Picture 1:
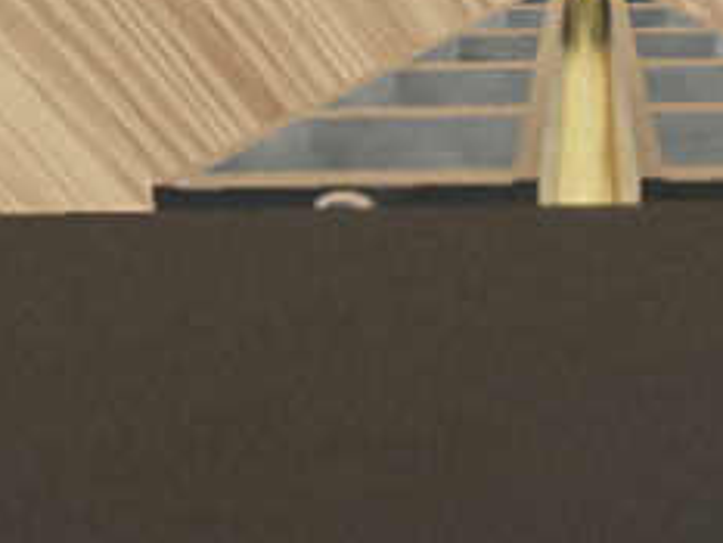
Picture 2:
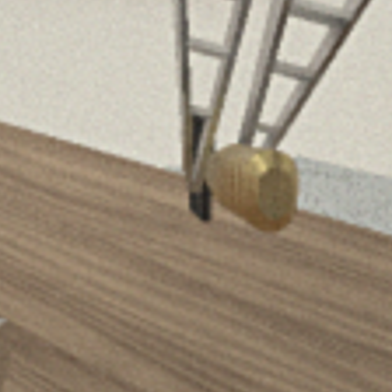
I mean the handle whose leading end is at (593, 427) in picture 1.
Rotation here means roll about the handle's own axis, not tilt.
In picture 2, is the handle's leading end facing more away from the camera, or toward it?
Toward

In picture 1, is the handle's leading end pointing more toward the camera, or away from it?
Away

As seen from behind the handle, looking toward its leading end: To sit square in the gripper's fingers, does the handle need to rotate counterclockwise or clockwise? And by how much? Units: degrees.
12° counterclockwise

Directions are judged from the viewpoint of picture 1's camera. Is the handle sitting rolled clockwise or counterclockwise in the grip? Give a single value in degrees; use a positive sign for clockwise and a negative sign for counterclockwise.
+12
